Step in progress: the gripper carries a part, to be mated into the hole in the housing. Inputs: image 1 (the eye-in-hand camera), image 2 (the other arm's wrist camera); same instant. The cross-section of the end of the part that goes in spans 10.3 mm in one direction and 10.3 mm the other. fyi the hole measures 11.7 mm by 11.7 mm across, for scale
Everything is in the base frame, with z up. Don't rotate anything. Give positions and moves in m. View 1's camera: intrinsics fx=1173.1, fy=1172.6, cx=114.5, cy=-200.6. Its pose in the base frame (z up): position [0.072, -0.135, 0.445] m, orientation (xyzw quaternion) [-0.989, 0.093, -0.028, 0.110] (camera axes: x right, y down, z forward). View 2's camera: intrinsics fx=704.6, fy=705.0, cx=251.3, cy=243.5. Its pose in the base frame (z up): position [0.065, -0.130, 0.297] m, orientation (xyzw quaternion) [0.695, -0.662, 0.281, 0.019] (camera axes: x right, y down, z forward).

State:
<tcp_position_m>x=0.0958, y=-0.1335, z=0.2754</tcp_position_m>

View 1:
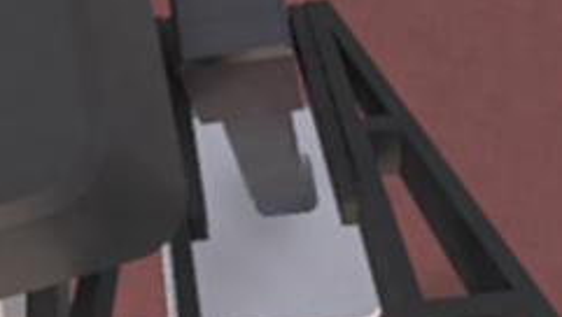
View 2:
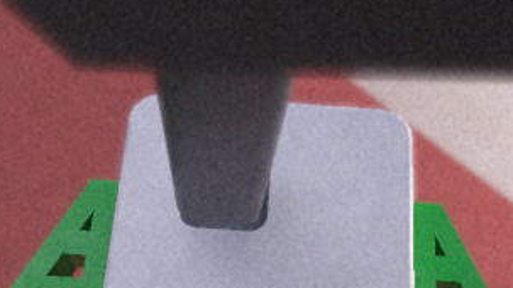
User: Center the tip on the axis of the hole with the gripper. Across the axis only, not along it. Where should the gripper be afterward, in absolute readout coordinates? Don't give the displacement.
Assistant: x=0.0977, y=-0.1339, z=0.2756

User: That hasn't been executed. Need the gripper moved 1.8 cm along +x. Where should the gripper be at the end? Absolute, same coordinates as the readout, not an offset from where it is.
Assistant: x=0.1138, y=-0.1335, z=0.2754
